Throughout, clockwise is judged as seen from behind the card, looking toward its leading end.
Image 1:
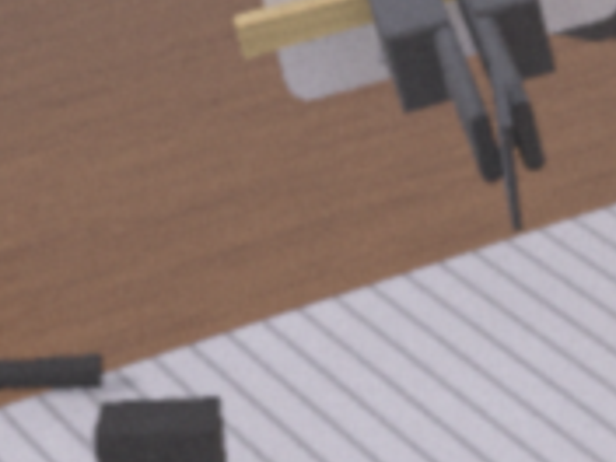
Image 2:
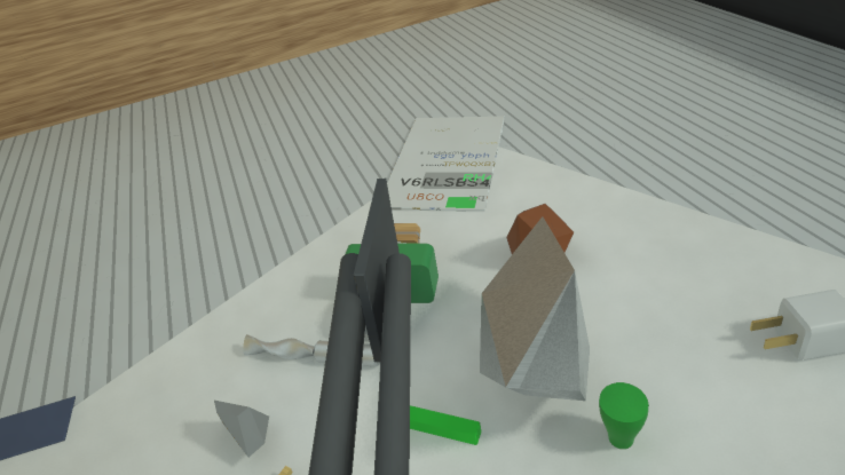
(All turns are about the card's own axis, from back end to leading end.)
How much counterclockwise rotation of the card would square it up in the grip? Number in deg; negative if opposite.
-7.4
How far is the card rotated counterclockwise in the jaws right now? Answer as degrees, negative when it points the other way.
7.4
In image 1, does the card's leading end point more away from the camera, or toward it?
Toward
